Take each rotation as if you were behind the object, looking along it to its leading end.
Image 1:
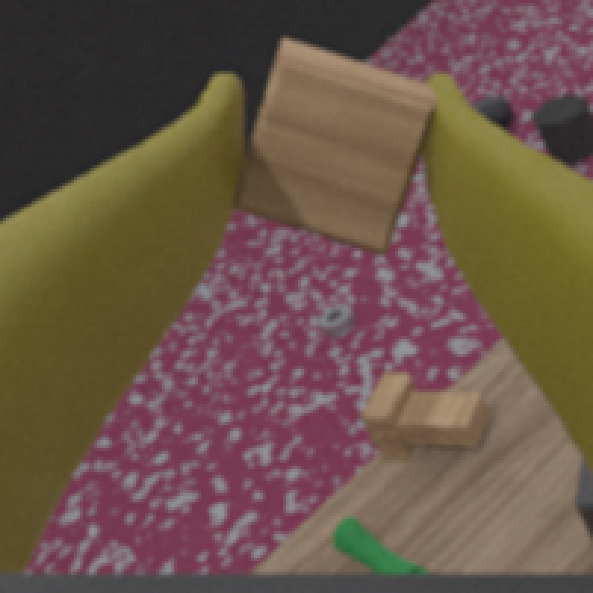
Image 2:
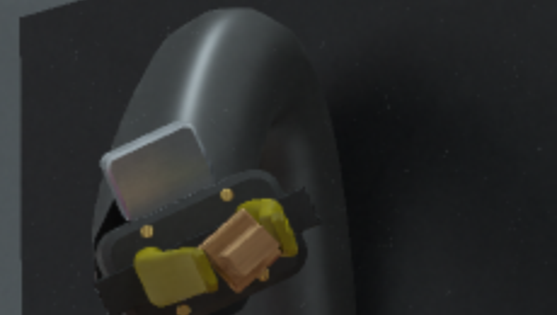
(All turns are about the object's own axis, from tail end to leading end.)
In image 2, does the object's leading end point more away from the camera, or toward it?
Toward
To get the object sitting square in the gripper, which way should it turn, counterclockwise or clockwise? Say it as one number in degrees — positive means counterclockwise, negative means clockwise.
+18
